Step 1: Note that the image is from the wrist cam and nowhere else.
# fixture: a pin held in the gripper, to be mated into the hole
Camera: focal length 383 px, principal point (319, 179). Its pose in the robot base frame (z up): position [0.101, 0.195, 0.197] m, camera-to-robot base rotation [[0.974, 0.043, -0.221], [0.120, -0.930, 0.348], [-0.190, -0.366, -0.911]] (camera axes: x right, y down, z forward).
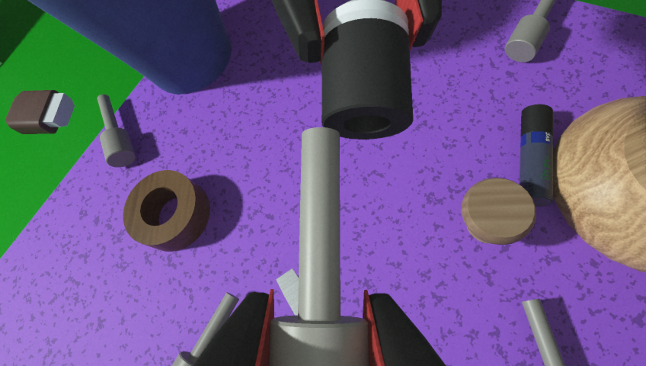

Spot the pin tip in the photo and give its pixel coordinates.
(320, 134)

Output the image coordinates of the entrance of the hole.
(366, 124)

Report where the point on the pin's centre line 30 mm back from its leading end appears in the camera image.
(319, 296)

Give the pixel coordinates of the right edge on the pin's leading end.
(339, 134)

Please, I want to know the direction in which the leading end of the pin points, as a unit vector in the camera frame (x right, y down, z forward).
[0.01, -0.97, 0.25]

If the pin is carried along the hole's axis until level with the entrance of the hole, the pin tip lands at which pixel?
(320, 120)

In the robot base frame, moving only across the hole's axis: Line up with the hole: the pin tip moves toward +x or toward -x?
+x

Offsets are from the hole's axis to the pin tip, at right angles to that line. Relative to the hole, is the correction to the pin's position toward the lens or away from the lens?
Away from the lens

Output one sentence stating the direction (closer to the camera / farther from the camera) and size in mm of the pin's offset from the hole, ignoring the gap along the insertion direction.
The pin is 3 mm closer to the camera.

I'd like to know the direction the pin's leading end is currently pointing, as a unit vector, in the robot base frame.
[-0.09, 0.99, 0.12]

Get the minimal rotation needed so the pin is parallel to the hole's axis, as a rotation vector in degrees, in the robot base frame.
[1, 0, 0]

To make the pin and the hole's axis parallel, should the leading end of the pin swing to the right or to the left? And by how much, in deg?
0°
